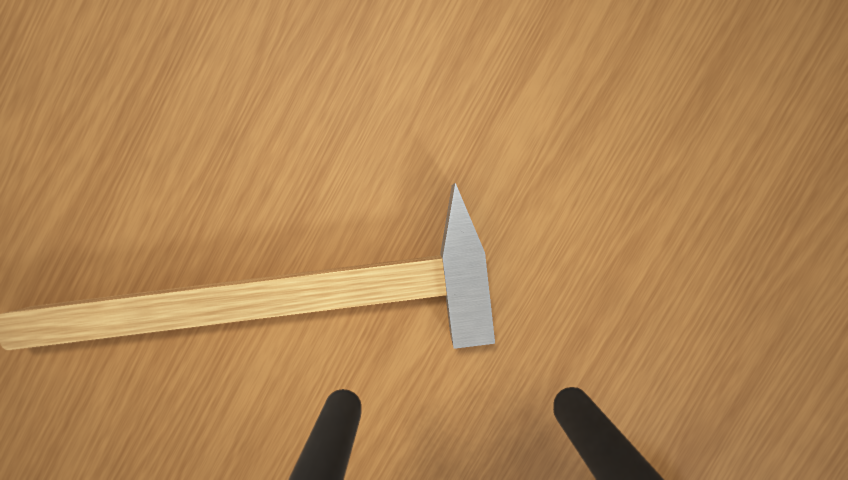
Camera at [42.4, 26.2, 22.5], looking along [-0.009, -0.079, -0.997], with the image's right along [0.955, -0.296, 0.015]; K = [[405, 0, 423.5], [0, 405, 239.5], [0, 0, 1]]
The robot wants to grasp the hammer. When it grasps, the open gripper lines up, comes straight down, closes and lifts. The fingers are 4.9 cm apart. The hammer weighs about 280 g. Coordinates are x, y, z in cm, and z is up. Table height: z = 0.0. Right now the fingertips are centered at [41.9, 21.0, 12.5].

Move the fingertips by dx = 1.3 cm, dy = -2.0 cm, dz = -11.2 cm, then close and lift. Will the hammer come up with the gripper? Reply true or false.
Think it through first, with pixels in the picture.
Open fingertips: [425, 333] and [516, 332]
Their height above the table: 1.3 cm
Way in: clear.
The fingers overlap it by 0.9 cm from their tips.
Width at the pads: 2.1 cm
Once gripped, the pads press on it about 5° from head-on.
Weight: about 280 g
Center of mass: [427, 281], 3.7 cm horizontally from the middle of where it's gripped
The pads can hold that.
Answer: true
